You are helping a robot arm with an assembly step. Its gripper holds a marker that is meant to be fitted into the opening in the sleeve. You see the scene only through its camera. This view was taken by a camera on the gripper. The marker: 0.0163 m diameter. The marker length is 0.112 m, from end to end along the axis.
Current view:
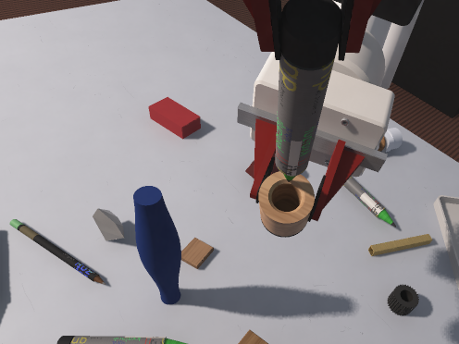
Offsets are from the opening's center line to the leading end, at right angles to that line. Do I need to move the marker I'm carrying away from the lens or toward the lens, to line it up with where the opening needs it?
I need to move it toward the lens.
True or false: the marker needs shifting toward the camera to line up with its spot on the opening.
True
